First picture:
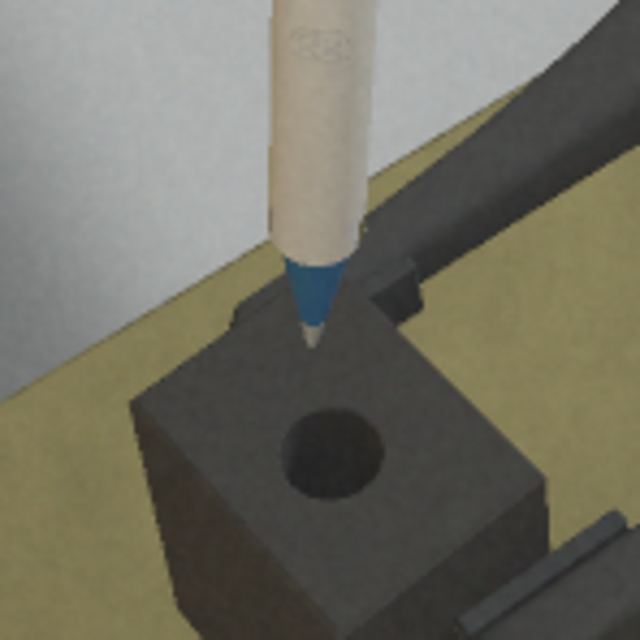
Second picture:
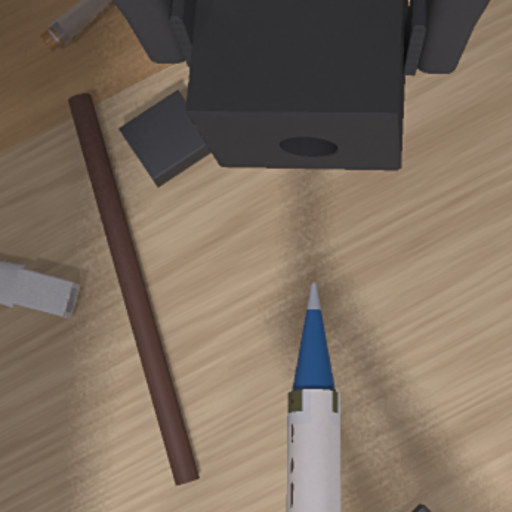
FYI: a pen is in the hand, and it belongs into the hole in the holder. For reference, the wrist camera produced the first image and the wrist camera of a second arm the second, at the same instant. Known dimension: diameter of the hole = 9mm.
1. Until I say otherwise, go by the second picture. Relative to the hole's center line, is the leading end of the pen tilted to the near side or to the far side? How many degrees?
5° to the far side
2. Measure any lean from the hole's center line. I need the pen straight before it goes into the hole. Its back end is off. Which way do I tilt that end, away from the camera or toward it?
Away from the camera.
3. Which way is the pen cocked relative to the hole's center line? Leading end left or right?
Left
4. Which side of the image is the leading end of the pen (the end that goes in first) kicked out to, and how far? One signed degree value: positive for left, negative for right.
3°
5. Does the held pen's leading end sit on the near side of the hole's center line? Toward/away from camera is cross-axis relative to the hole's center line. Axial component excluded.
No
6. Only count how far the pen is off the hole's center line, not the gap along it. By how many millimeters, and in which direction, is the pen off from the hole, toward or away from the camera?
1.1 mm away from the camera
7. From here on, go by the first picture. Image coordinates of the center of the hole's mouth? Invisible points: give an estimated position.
(330, 452)
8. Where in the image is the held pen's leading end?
(312, 342)
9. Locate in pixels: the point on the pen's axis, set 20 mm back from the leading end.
(317, 199)
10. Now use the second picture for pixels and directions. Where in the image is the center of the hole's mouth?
(308, 148)
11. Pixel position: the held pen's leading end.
(313, 284)
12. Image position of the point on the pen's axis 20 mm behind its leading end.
(313, 417)
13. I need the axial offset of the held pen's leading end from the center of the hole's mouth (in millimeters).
21.1
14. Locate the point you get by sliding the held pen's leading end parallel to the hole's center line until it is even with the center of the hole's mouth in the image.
(322, 151)
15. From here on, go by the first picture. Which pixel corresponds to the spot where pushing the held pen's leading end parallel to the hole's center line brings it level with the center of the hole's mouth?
(332, 478)
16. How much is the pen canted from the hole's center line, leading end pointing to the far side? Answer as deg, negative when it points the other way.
1
